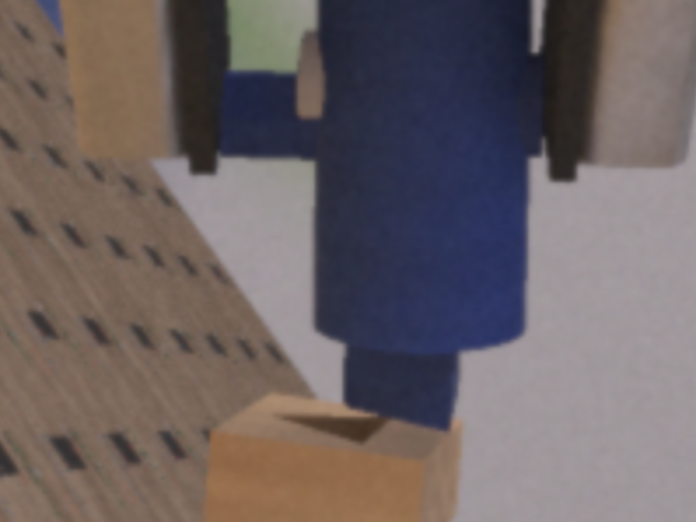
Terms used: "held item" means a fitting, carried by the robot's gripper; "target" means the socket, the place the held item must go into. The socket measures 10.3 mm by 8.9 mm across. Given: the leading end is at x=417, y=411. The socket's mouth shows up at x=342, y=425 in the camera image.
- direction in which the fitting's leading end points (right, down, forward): [-0.02, 1.00, 0.07]
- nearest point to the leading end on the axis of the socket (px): x=344, y=392
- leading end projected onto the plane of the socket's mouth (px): x=414, y=445

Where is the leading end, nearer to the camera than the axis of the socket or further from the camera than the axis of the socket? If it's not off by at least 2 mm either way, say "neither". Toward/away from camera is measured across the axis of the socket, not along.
nearer

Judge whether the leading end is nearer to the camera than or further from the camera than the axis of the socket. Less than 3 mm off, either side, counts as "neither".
nearer

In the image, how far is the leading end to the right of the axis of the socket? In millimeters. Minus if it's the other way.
6

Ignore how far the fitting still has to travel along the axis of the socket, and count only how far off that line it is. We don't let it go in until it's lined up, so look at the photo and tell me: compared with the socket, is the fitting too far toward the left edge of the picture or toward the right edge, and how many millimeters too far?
Toward the right edge, 6 mm

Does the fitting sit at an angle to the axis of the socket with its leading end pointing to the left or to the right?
right

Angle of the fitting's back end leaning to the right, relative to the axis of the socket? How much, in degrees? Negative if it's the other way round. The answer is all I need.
-3

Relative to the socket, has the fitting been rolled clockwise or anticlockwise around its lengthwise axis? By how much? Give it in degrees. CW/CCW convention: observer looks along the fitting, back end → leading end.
8° anticlockwise
